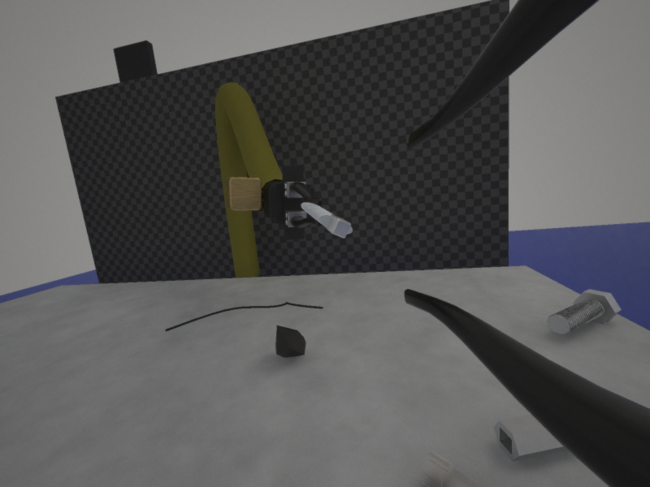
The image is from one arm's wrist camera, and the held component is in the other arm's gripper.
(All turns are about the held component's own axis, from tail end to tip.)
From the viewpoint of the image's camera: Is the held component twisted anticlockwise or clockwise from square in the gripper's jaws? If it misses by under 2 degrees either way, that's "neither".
clockwise
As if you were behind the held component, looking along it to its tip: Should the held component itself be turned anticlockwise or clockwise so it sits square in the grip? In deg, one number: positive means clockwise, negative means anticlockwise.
+23.9
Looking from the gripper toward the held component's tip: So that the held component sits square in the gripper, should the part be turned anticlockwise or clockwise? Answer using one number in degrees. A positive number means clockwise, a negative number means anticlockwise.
+23.9
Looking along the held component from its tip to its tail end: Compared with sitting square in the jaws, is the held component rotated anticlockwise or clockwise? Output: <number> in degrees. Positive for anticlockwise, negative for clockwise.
-23.9
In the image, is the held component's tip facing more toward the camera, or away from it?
toward
